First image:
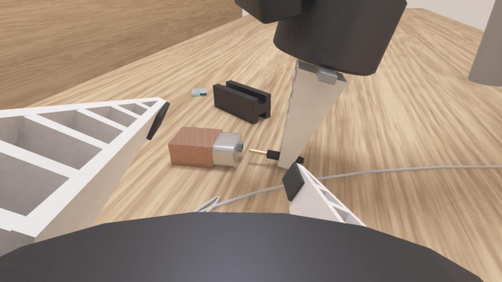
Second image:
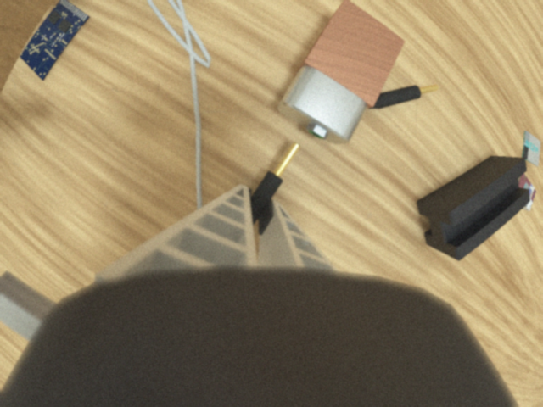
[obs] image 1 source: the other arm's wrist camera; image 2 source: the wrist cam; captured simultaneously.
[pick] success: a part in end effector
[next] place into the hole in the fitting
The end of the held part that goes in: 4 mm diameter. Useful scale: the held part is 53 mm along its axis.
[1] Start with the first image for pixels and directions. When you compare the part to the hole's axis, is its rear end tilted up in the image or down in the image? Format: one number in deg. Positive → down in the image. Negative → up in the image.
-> 6

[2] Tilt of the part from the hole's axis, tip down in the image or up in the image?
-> Up

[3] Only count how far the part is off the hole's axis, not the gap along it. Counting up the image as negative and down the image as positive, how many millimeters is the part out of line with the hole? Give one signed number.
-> +2.9 mm

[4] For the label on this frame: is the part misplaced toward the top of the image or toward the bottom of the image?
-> Bottom

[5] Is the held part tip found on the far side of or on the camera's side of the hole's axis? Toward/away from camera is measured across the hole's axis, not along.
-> Camera's side

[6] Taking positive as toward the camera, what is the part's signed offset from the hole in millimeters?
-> +4.6 mm
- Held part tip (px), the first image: (249, 150)
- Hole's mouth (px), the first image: (242, 146)
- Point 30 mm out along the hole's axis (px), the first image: (272, 149)
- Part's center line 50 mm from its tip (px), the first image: (300, 160)
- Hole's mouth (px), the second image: (315, 134)
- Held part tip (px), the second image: (297, 143)
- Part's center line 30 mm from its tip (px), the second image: (261, 196)
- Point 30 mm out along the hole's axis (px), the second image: (284, 190)
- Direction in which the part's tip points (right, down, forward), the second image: [0.55, -0.82, -0.15]
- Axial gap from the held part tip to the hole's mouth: 8.0 mm
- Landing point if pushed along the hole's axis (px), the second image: (305, 128)
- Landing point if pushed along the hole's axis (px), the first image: (241, 149)
